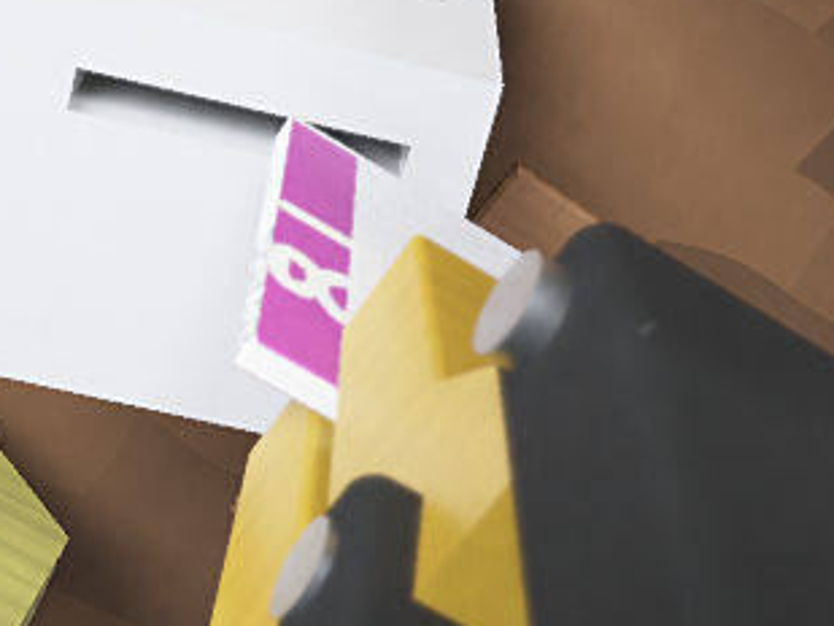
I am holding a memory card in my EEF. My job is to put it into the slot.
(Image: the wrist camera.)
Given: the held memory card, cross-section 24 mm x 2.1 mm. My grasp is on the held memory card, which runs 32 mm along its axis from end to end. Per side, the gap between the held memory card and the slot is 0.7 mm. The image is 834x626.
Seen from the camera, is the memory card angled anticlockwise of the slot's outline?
No
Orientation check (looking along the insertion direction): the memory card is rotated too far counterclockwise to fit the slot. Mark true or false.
False
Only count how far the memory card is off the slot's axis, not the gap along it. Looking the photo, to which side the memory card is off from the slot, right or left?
Right
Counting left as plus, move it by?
14.2 mm
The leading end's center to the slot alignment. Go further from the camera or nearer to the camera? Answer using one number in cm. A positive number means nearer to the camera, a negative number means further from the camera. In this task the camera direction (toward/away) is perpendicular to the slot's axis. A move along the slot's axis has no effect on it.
0.19
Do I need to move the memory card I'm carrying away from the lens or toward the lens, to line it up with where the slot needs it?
I need to move it toward the lens.
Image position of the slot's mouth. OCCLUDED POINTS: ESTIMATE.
(239, 128)
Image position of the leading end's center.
(425, 210)
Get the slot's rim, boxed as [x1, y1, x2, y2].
[67, 66, 410, 187]
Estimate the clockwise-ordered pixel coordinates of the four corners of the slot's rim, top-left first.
(75, 66), (410, 145), (399, 187), (67, 110)
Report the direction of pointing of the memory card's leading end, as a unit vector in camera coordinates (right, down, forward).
[0.00, -0.37, 0.93]
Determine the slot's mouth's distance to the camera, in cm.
13.5 cm
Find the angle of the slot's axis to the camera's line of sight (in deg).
23.3°
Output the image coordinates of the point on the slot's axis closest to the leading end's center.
(231, 163)
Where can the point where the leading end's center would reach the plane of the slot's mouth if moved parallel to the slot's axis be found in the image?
(425, 173)
